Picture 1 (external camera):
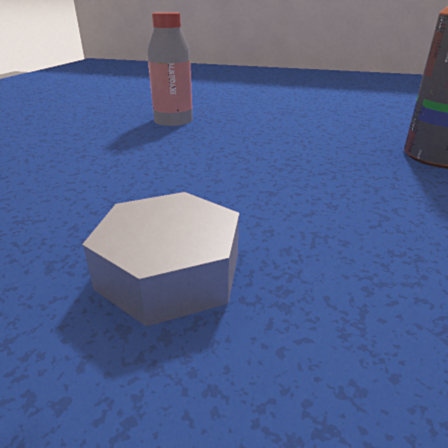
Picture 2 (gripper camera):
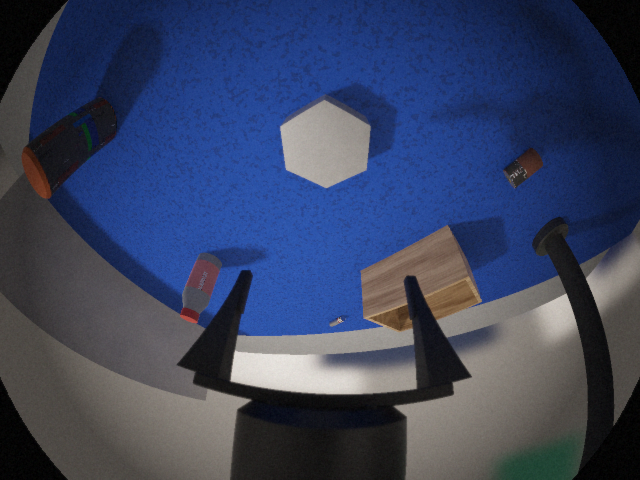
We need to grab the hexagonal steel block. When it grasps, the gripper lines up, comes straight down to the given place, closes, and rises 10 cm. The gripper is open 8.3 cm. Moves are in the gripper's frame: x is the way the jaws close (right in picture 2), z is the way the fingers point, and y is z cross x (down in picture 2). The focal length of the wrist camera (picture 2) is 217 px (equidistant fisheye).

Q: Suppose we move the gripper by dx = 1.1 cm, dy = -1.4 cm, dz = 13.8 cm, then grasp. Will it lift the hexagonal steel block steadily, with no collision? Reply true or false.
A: false

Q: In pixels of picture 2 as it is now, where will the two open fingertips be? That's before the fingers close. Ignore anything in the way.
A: (300, 143) and (385, 146)

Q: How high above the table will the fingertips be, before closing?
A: -0.3 cm

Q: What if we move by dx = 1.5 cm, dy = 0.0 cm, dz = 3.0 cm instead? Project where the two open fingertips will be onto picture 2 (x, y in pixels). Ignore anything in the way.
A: (286, 233) and (417, 237)

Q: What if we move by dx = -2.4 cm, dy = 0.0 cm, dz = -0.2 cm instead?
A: (213, 272) and (361, 281)
